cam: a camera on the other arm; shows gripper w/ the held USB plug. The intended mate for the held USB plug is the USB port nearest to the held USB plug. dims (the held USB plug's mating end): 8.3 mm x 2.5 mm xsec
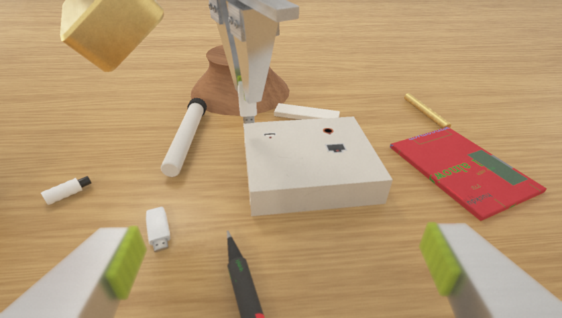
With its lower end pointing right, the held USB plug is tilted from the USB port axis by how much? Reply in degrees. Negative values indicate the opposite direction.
1

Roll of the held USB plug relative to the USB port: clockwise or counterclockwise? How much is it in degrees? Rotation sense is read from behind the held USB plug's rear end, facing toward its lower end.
Hard to tell from this view: probably between 11° clockwise and 28° counterclockwise. A closer look or another angle would help.

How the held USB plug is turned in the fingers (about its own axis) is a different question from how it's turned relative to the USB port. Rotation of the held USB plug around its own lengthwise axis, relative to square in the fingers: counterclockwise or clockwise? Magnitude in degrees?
Hard to tell from this view: probably between 33° clockwise and 6° counterclockwise. I'd look again from closer, or from another side.

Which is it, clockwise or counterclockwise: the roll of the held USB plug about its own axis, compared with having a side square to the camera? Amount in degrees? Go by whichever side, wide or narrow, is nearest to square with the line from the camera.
Unclear from this view: probably between 17° clockwise and 22° counterclockwise. A closer look or another angle would help.
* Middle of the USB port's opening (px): (269, 134)
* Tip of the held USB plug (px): (249, 122)
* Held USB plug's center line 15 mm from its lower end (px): (247, 104)
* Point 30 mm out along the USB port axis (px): (269, 99)
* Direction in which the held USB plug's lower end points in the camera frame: [0.01, 0.79, 0.62]
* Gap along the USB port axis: 10.2 mm
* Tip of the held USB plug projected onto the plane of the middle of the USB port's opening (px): (249, 134)
